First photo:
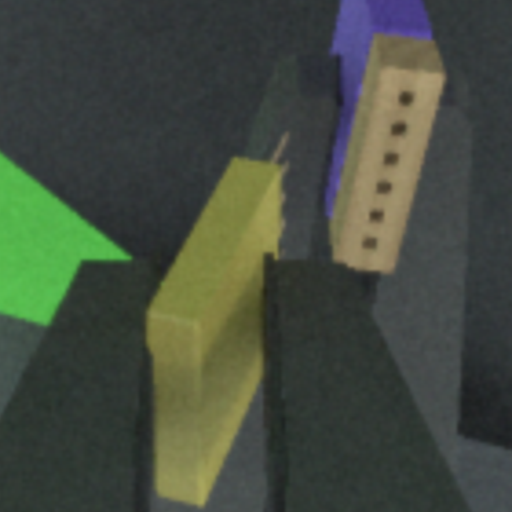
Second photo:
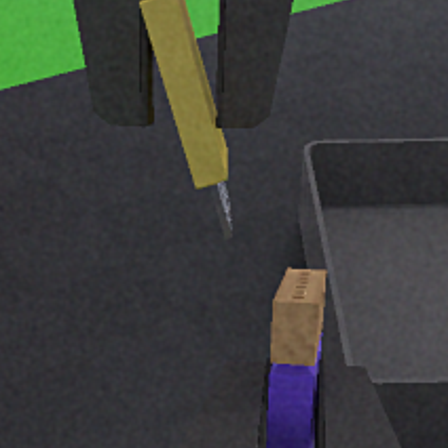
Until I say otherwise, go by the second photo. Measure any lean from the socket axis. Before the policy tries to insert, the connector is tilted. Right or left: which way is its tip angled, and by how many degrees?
Right, 17 degrees

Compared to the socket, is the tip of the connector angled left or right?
Right.

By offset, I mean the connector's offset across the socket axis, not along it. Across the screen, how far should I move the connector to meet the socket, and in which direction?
11.7 mm to the right

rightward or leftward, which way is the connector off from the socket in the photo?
leftward

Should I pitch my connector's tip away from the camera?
No.

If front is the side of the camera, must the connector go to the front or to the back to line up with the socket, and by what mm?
To the front, 0.7 mm.

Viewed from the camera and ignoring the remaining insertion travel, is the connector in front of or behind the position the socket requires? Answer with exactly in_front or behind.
behind
